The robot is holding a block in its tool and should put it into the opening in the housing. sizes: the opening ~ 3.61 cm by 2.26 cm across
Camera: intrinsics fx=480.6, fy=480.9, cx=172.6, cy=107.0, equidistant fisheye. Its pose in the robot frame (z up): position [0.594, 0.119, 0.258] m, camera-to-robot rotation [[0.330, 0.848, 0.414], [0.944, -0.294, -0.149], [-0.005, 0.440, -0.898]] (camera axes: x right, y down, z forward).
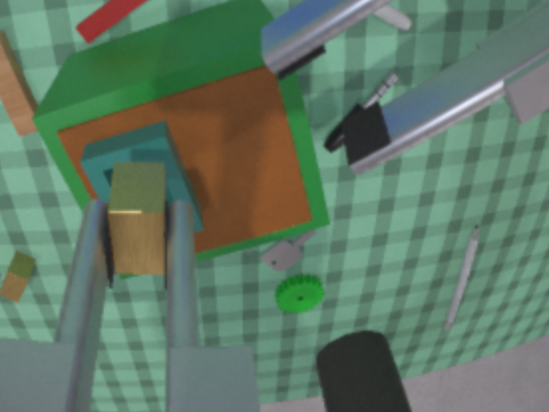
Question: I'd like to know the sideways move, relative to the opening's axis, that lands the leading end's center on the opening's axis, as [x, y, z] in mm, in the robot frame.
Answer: [18.5, -7.5, 0.0]

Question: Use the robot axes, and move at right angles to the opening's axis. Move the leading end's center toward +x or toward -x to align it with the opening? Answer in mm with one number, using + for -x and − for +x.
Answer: -18.5

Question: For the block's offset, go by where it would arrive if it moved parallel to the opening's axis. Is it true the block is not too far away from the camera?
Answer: Yes

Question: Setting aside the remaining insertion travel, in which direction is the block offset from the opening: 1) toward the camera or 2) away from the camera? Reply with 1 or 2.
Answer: 1

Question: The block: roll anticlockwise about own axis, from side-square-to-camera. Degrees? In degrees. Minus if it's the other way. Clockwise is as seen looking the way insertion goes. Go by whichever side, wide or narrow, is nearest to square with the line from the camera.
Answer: 5

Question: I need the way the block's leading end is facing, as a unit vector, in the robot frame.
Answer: [-0.12, 0.03, -0.99]

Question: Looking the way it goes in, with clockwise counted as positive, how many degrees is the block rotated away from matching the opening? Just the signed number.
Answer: +19

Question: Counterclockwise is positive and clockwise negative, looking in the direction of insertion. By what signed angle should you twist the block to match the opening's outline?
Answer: +19°

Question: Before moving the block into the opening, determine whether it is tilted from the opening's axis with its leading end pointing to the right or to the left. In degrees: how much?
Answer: left, 1°

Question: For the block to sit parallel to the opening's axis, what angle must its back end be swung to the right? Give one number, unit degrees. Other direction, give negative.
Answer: -1

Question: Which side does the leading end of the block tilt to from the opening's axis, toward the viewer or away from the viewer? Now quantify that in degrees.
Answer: toward, 7°

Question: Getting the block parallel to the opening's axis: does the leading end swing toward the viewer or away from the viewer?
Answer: away
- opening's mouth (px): [144, 197]
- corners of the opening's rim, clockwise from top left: [102, 171], [154, 155], [183, 222], [135, 234]
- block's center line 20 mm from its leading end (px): [138, 237]
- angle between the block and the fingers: 8°
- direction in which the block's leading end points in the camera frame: [0.00, -0.54, 0.84]
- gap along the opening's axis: 24.9 mm
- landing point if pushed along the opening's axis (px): [145, 157]
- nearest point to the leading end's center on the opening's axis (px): [140, 237]
